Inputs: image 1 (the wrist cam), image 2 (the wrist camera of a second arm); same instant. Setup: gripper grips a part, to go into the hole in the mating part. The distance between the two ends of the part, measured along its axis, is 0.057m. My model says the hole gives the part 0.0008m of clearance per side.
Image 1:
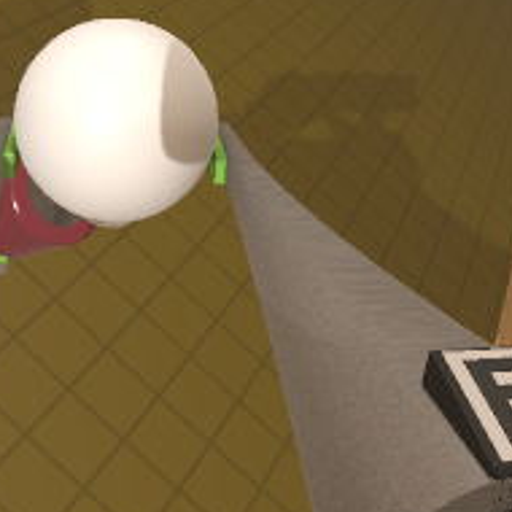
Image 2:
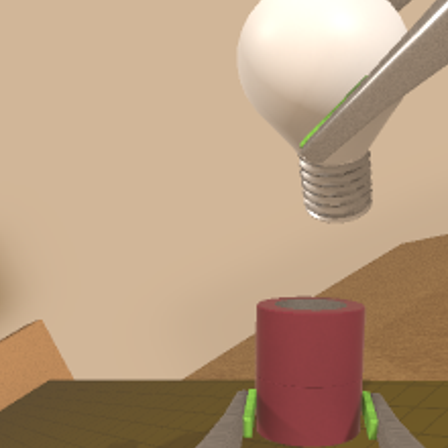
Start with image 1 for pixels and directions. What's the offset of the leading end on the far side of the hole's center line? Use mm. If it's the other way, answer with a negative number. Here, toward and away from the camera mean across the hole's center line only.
-5.1
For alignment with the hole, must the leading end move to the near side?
No
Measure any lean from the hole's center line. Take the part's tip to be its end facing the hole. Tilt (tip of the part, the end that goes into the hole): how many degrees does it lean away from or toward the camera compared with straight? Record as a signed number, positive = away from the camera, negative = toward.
29°
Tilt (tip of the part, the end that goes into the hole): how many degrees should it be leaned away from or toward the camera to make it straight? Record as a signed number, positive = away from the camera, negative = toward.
-29°
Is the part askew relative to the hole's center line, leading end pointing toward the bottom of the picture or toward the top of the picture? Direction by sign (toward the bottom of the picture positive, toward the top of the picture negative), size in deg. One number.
19
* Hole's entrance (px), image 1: (59, 190)
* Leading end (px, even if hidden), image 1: (109, 193)
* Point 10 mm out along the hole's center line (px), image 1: (82, 182)
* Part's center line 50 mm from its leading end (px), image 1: (118, 91)
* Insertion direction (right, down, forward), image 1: [-0.59, 0.25, 0.77]
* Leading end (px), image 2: (338, 205)
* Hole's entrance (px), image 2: (310, 304)
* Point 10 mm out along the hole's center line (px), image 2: (311, 265)
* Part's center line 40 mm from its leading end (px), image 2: (324, 52)
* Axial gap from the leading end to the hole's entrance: 25.4 mm
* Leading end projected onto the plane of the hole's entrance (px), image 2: (336, 306)
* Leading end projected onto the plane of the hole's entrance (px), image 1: (49, 213)
